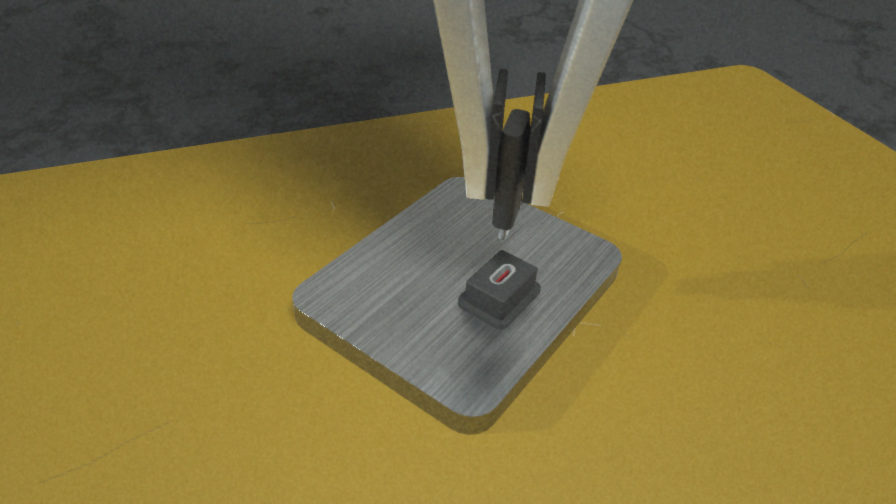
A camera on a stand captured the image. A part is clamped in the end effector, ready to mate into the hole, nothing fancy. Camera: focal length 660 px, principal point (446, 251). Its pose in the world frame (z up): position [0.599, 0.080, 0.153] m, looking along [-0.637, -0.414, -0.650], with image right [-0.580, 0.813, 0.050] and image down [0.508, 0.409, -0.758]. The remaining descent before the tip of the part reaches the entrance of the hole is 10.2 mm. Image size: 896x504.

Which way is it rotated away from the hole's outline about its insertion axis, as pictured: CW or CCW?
CCW
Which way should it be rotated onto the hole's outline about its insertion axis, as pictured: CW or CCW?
CW
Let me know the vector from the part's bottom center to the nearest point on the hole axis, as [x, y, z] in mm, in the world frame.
[6.9, 4.7, 0.0]
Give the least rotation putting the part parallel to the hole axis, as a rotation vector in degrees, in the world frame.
[3, -8, 0]
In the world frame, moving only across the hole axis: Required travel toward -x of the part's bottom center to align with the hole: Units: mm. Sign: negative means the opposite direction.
-6.9
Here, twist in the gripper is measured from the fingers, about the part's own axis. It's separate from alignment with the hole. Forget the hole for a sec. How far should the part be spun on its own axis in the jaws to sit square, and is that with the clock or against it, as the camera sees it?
10 degrees against the clock
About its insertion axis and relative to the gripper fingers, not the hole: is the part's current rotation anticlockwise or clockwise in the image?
clockwise
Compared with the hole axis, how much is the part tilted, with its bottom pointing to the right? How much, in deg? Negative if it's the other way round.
+1
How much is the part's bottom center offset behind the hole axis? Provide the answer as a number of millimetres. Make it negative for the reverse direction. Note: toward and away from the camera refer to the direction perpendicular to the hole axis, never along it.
+8.3
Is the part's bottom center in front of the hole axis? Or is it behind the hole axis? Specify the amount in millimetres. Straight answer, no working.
8.3 mm behind
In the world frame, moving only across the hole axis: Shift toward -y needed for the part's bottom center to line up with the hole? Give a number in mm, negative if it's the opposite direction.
-4.7
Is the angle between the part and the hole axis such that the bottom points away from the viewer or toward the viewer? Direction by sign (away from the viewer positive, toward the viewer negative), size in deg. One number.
+9
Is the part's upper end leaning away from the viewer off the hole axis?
No
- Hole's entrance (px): (502, 274)
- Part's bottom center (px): (505, 230)
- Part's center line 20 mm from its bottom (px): (510, 182)
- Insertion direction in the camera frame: [-0.05, 0.76, 0.65]
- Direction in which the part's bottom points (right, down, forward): [0.00, 0.65, 0.76]
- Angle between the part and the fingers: 8 degrees
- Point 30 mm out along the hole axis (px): (514, 193)
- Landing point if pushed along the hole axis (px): (501, 256)
